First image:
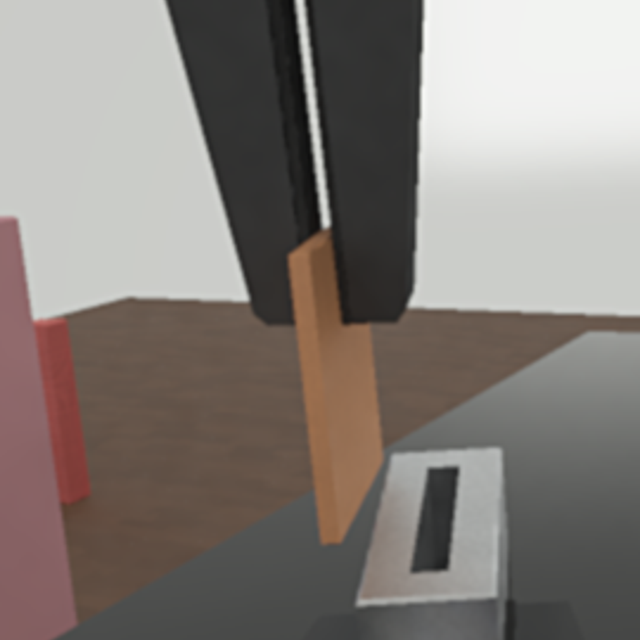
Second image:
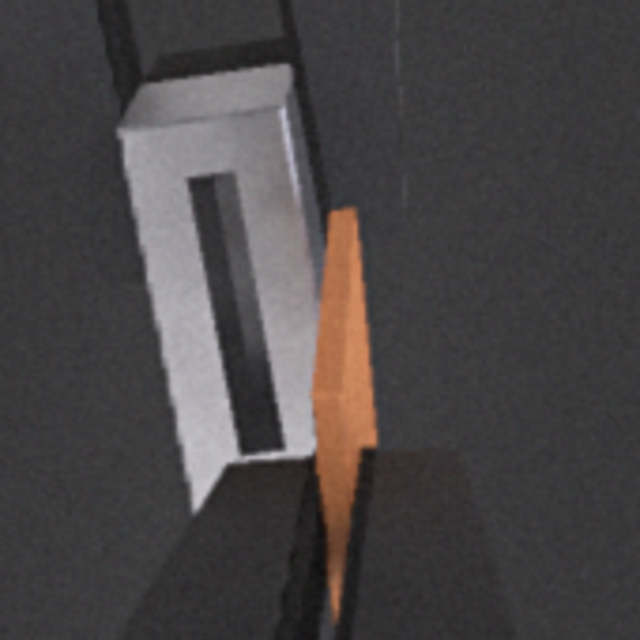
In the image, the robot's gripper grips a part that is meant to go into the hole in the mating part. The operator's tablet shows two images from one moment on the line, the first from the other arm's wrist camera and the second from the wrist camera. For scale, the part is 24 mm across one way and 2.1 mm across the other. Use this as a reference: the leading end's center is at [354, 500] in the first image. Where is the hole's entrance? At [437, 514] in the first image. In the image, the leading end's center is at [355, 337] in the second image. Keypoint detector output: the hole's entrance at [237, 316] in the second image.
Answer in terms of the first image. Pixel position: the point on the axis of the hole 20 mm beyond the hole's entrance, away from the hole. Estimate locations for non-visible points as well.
[422, 351]
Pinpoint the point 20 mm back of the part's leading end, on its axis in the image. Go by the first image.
[337, 336]
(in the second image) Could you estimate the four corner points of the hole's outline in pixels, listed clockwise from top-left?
[186, 177], [235, 170], [286, 450], [239, 457]
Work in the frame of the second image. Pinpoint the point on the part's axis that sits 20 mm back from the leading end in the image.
[347, 458]
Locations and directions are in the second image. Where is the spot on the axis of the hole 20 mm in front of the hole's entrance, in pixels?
[209, 420]
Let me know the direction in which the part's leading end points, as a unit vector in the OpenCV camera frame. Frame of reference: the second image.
[-0.04, -0.29, 0.96]
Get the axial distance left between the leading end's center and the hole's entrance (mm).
1
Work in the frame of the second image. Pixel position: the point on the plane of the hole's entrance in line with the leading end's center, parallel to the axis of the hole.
[355, 333]
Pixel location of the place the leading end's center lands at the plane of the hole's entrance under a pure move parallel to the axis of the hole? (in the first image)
[355, 507]
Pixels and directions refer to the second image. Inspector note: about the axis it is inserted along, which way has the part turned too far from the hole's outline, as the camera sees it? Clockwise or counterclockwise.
clockwise
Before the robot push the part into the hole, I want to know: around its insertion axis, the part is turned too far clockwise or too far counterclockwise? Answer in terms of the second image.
Too far clockwise
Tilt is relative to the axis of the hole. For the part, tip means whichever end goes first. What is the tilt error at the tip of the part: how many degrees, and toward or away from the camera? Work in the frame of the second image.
3° toward the camera
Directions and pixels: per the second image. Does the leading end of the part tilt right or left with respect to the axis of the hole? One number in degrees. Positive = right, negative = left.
-1
